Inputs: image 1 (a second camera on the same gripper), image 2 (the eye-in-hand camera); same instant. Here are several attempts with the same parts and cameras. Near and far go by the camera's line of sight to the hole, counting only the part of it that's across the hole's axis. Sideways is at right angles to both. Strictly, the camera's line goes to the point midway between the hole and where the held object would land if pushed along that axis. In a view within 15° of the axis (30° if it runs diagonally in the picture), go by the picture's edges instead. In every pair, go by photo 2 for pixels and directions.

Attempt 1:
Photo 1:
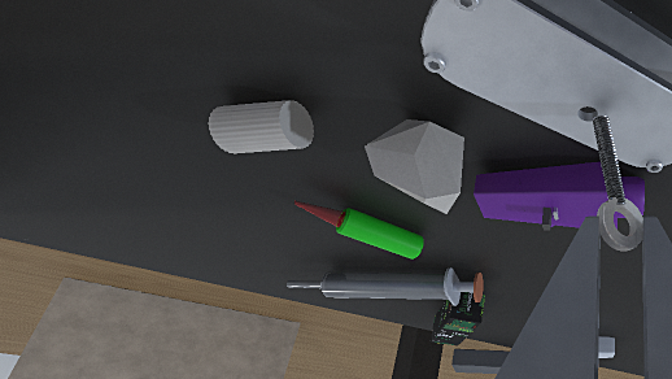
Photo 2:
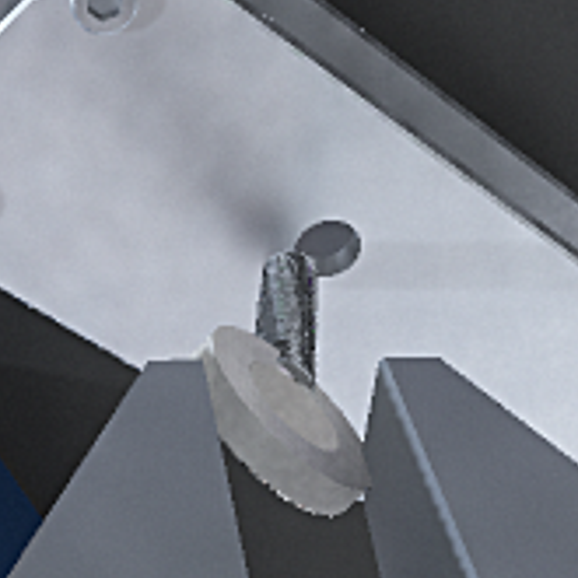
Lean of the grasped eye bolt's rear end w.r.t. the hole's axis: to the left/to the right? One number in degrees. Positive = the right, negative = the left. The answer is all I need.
-5
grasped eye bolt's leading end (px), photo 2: [289, 275]
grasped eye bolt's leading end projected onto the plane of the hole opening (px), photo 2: [285, 259]
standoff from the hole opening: 2.7 mm

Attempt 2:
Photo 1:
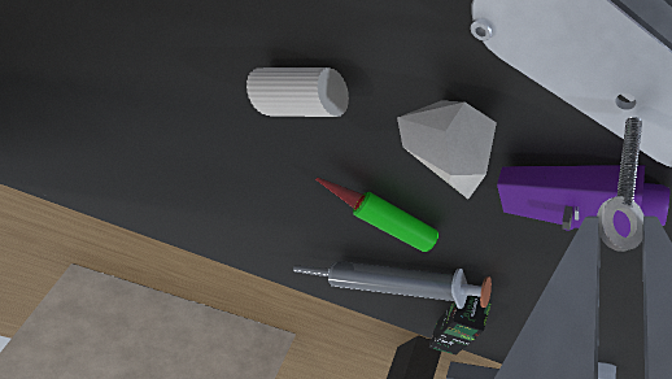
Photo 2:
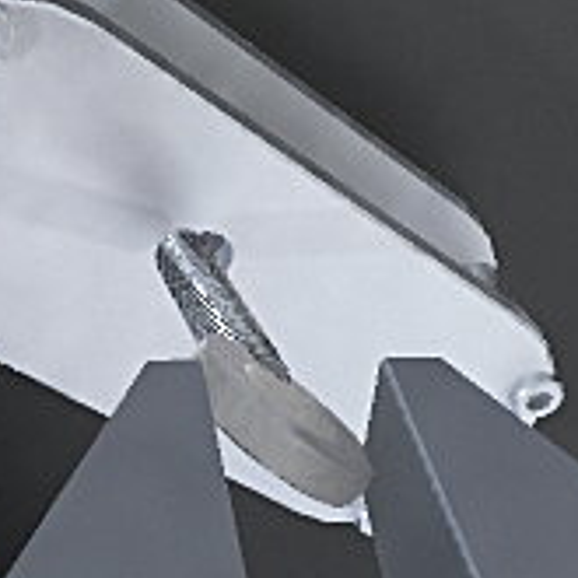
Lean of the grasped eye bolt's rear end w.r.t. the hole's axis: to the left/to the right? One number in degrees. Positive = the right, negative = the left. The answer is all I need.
6
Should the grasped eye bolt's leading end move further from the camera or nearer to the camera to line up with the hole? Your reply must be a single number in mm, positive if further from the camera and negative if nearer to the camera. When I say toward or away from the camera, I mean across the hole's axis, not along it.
4.3
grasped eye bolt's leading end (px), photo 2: [180, 254]
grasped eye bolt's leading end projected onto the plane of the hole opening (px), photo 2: [173, 229]
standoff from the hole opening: 3.8 mm
